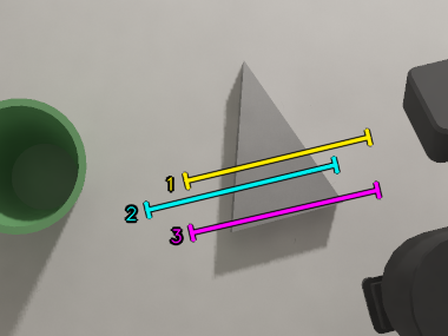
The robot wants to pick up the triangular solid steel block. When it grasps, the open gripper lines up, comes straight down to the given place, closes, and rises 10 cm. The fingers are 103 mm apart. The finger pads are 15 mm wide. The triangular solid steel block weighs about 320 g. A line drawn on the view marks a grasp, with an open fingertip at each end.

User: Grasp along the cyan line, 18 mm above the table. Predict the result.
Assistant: The fingers miss it, and close on air.
